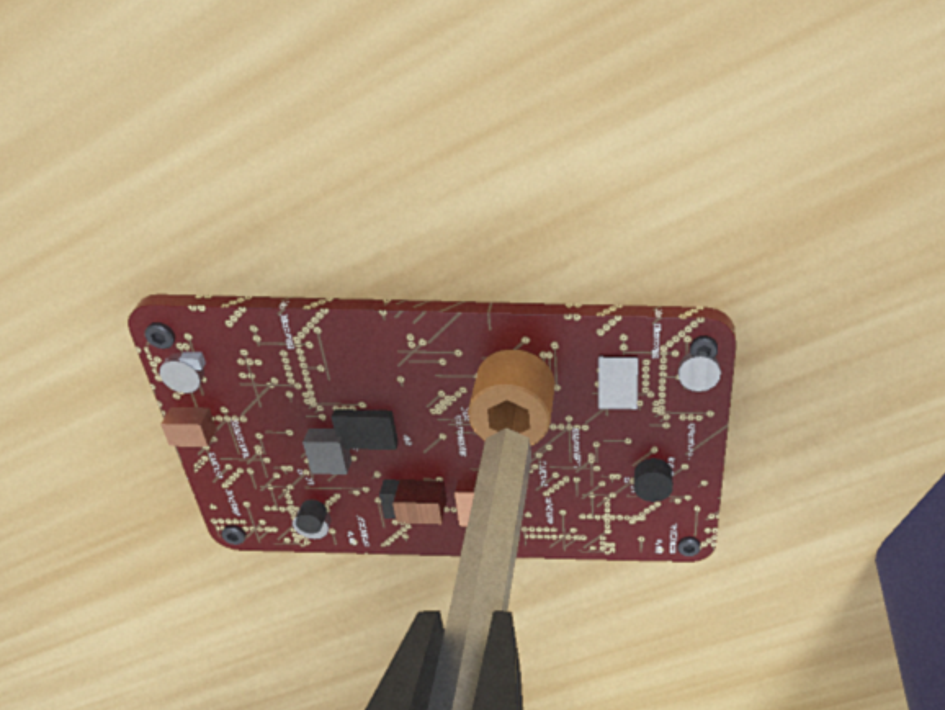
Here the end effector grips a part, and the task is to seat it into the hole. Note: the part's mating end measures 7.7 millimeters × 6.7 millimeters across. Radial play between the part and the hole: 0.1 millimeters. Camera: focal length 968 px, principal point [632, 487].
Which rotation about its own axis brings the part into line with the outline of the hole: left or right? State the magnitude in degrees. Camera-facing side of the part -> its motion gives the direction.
2 degrees right
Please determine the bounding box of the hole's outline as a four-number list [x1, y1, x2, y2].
[487, 400, 530, 436]
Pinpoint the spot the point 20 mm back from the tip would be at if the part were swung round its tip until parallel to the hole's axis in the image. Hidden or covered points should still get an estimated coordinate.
[492, 537]
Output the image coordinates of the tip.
[509, 445]
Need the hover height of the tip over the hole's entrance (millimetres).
11.2
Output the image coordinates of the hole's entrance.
[508, 419]
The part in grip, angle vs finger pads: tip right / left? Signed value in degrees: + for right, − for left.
0
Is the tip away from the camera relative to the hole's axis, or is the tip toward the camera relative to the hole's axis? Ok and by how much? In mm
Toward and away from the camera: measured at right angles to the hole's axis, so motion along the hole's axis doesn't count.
3.8 mm toward
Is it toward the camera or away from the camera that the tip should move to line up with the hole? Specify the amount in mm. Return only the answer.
3.8 mm away
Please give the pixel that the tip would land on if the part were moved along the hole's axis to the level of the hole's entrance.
[517, 402]
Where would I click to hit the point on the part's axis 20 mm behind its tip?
[492, 537]
